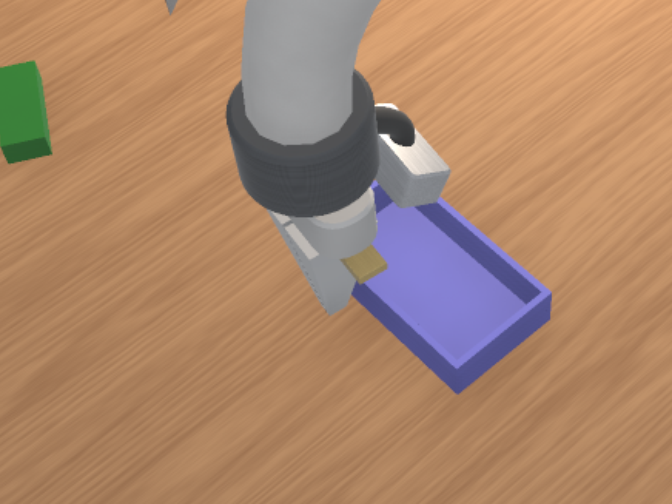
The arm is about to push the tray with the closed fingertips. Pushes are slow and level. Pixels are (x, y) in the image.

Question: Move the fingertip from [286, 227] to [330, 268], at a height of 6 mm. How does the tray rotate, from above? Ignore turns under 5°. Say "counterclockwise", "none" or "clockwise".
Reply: counterclockwise
